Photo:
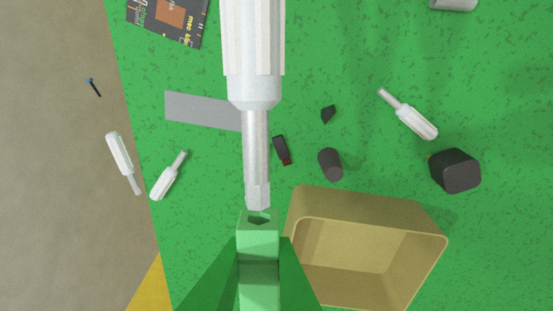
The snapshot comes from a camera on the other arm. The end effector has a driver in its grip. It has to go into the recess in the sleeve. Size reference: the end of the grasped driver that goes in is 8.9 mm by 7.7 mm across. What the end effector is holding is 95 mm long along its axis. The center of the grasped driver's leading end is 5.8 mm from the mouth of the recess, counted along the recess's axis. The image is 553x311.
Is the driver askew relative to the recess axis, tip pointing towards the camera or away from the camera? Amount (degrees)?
0°

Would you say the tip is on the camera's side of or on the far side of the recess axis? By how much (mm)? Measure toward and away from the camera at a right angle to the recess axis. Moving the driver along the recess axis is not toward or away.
1.8 mm to the camera's side

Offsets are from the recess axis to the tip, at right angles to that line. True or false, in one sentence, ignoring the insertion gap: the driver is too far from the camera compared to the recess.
False, it is not too far from the camera.

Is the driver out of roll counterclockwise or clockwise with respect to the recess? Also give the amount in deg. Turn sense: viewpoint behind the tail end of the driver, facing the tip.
17° counterclockwise

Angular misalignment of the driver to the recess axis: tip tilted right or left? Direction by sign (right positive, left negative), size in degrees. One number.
0

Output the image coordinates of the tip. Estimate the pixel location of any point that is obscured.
(257, 206)

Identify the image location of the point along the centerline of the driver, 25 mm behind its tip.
(255, 137)

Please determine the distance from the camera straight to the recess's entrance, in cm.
9.2 cm

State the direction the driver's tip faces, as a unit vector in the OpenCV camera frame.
[0.00, 0.96, 0.29]

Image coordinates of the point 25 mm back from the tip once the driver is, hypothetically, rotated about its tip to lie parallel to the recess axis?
(255, 137)

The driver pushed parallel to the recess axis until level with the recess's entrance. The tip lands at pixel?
(258, 221)
